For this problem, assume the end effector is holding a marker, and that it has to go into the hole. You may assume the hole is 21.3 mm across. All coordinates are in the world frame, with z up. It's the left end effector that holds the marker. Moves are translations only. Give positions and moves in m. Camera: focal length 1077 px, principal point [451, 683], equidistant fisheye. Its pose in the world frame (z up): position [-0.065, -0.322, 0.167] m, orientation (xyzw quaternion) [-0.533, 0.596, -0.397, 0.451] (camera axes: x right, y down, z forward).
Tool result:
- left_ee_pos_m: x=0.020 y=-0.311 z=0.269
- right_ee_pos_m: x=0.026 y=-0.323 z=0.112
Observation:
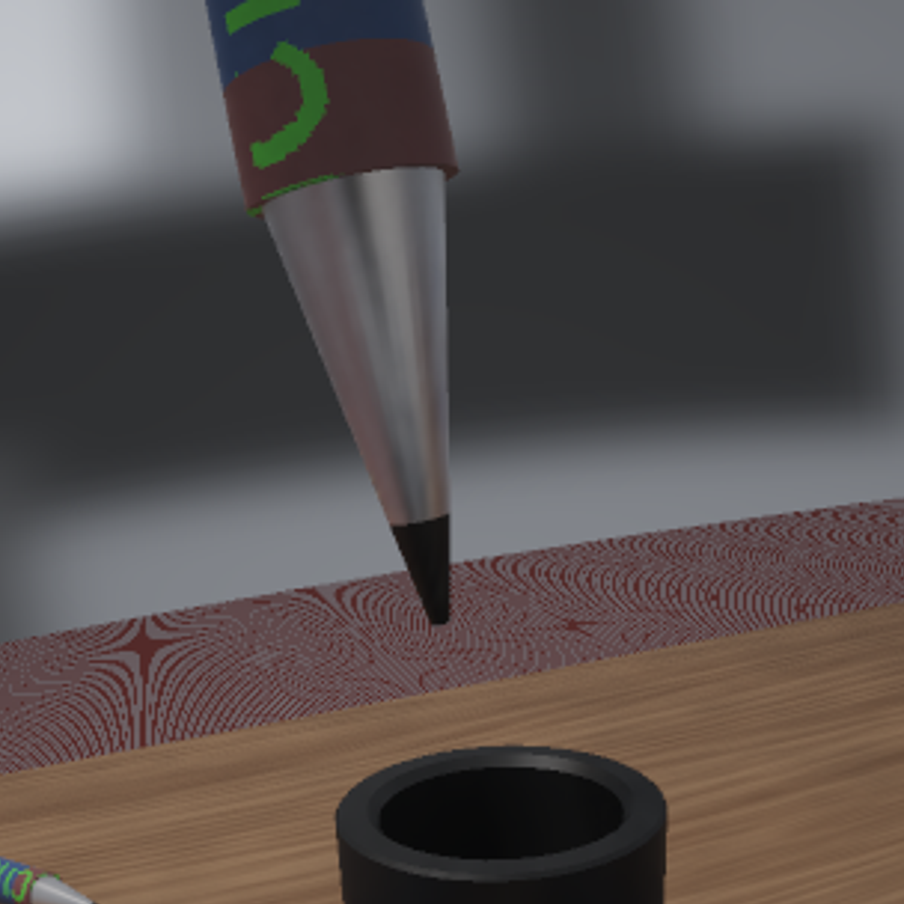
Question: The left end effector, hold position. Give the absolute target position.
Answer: x=0.020 y=-0.311 z=0.269
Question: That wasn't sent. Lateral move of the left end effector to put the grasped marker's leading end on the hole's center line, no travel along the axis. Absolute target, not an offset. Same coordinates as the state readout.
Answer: x=0.018 y=-0.315 z=0.269
